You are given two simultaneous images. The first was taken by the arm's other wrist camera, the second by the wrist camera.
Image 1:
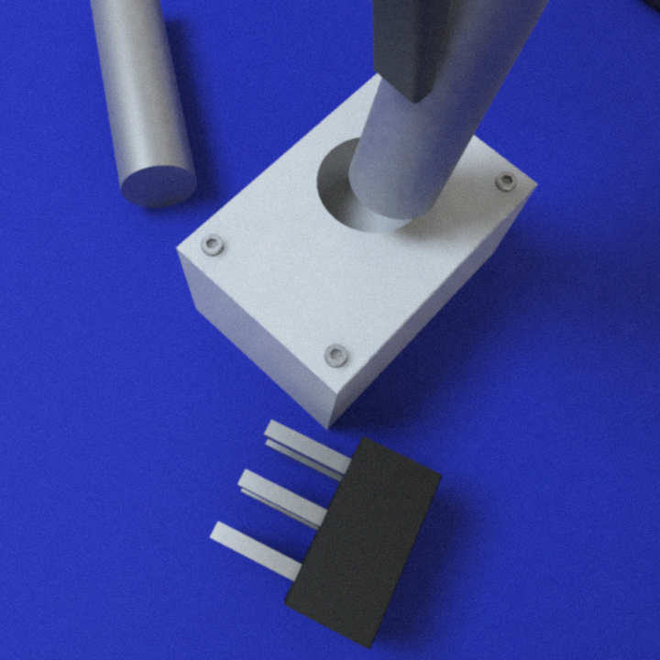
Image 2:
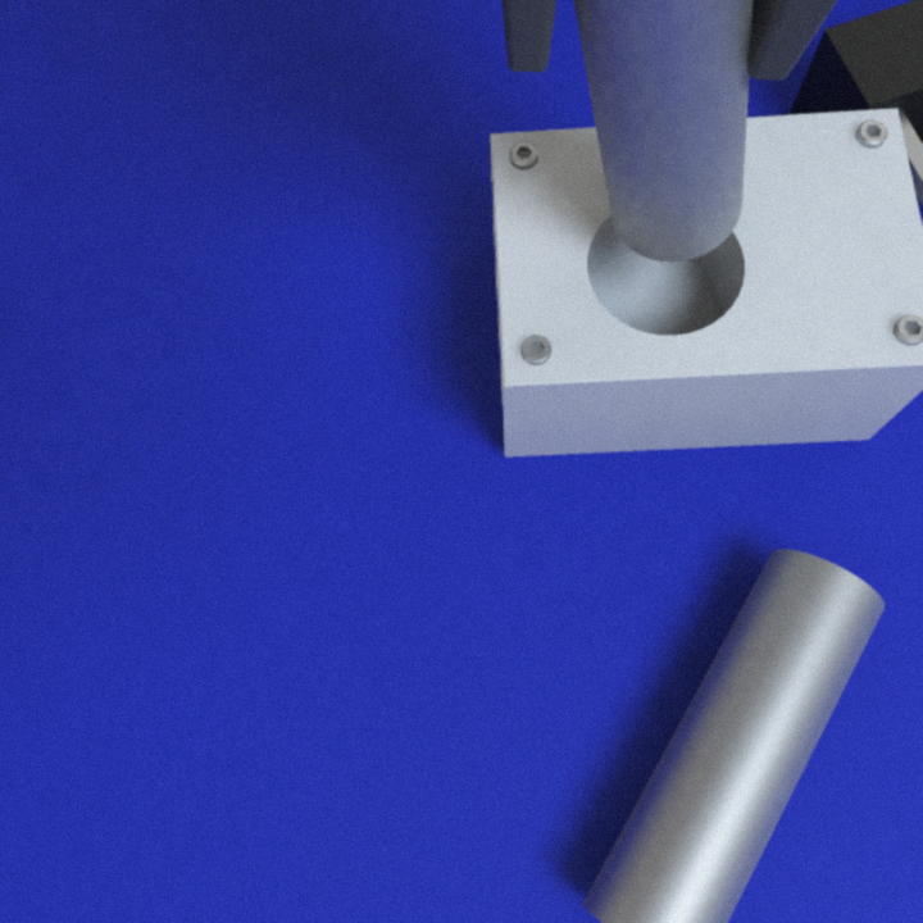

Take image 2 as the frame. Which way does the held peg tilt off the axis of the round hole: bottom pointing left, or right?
Right

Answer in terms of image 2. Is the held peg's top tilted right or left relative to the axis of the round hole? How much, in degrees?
10.8° left

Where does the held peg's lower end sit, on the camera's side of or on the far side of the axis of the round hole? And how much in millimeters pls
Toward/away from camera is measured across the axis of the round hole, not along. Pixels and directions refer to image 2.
5.6 mm to the far side
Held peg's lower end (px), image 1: (394, 181)
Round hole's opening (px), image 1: (372, 183)
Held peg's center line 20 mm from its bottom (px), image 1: (425, 113)
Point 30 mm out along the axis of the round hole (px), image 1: (392, 94)
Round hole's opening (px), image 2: (665, 264)
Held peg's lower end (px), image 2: (675, 205)
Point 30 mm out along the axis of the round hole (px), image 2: (700, 149)
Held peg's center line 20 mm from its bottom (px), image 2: (670, 122)
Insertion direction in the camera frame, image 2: [0.06, 0.31, 0.95]
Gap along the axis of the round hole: 8.1 mm
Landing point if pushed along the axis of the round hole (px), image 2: (667, 233)
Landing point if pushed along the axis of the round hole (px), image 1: (388, 201)
